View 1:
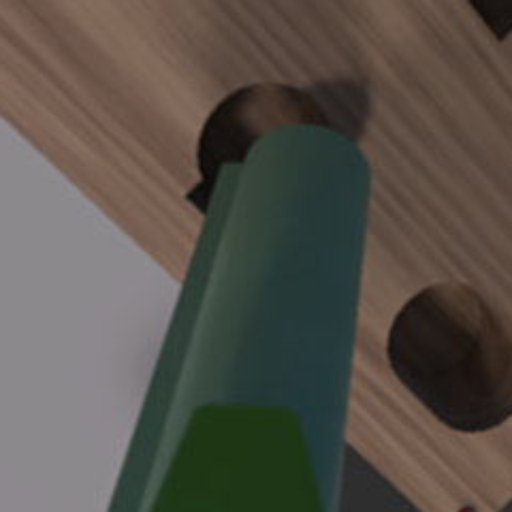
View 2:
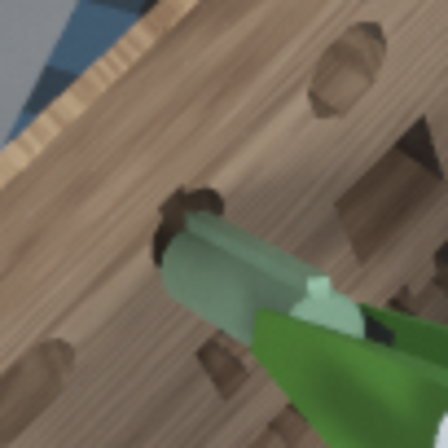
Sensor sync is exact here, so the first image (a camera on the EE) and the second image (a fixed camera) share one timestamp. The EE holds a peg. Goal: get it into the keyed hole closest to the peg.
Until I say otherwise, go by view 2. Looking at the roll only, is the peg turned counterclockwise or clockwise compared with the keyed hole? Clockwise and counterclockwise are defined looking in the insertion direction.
clockwise
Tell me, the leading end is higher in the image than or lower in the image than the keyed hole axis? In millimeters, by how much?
lower, 6.0 mm
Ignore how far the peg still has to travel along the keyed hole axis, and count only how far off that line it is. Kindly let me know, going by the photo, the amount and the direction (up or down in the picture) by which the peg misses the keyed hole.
Down, 6.0 mm
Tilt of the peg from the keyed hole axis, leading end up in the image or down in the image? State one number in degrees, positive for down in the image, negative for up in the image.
3.9
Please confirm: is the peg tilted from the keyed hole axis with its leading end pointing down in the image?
yes
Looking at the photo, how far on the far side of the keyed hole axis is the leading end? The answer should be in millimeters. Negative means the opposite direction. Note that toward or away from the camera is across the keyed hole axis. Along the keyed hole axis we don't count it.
1.8
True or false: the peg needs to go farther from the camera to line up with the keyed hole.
False
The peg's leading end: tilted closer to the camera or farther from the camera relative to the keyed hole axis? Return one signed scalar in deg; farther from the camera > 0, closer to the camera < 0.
31.2
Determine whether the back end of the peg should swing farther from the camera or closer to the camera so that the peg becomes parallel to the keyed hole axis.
farther
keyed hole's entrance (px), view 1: x=266, y=151
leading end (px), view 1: x=308, y=172
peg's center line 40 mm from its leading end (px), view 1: x=273, y=347
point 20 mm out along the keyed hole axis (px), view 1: x=291, y=181
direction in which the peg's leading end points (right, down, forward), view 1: [0.12, -0.55, 0.83]
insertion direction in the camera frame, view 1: [-0.27, -0.19, 0.95]
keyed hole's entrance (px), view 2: x=187, y=229
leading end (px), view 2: x=199, y=266
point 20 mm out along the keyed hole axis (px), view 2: x=240, y=269
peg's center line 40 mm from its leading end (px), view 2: x=265, y=304
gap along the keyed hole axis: 8.6 mm
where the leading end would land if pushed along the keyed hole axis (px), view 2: x=177, y=248
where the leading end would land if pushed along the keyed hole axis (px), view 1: x=296, y=159
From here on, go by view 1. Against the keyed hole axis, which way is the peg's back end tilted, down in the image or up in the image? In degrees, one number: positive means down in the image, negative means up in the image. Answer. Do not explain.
22.2
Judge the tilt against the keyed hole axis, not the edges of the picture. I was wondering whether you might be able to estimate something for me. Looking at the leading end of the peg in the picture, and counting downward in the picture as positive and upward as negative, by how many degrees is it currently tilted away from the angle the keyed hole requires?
-22.2°
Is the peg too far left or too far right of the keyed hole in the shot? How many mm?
Right, 5.9 mm
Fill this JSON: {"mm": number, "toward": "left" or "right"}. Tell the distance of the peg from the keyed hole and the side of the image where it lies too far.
{"mm": 5.9, "toward": "right"}
